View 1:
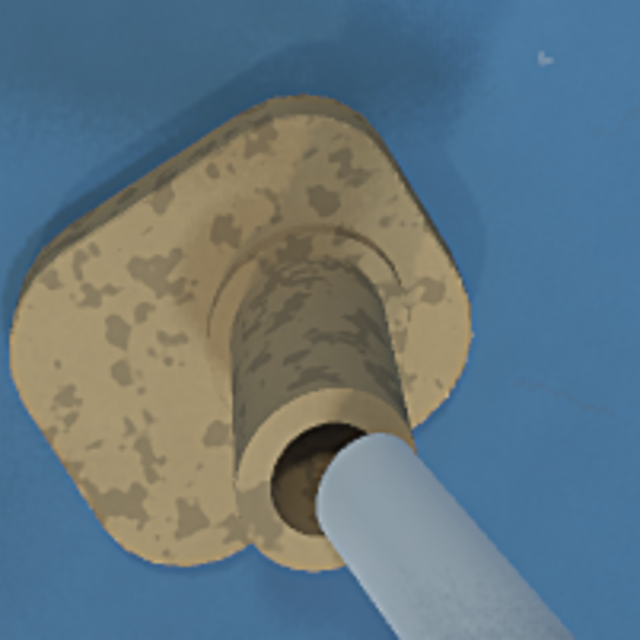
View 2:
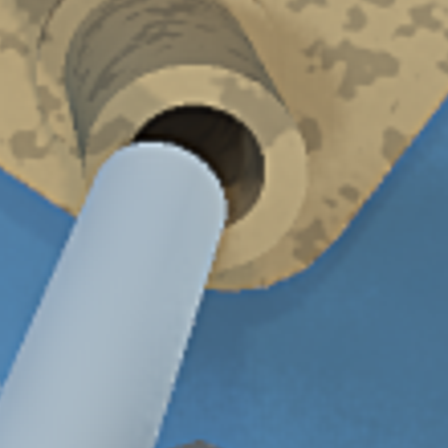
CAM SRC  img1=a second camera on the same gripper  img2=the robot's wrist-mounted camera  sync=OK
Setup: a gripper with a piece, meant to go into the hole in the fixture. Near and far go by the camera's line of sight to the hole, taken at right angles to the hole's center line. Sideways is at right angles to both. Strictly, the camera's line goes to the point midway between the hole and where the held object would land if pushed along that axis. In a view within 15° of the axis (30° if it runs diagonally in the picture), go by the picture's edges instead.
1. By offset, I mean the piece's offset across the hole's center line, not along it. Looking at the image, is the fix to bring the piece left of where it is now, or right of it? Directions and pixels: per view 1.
The fix is to bring it left.
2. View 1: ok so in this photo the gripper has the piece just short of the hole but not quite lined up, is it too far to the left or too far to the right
too far to the right
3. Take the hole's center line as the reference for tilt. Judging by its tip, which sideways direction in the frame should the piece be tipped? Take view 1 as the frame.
Right
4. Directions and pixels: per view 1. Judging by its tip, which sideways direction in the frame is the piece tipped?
Left
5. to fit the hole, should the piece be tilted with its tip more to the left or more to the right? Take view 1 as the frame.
right
